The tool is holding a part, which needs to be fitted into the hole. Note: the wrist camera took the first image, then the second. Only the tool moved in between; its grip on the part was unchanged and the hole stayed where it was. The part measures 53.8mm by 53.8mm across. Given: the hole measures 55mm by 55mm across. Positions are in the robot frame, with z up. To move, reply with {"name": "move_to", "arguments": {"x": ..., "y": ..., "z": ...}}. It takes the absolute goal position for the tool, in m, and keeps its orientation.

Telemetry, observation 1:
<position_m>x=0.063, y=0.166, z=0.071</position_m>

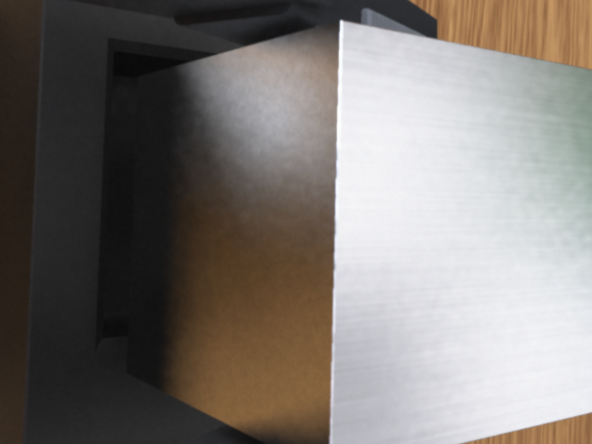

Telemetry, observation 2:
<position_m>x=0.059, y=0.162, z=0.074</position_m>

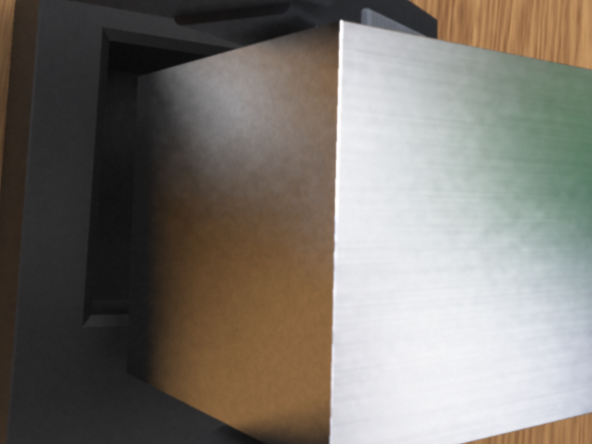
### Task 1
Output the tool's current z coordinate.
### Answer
0.074 m
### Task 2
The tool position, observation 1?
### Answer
x=0.063, y=0.166, z=0.071
